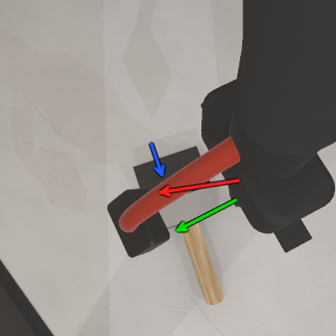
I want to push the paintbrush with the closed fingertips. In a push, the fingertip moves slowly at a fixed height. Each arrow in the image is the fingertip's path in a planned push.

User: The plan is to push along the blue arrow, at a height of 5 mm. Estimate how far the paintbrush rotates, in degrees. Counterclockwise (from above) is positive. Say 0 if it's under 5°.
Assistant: 0
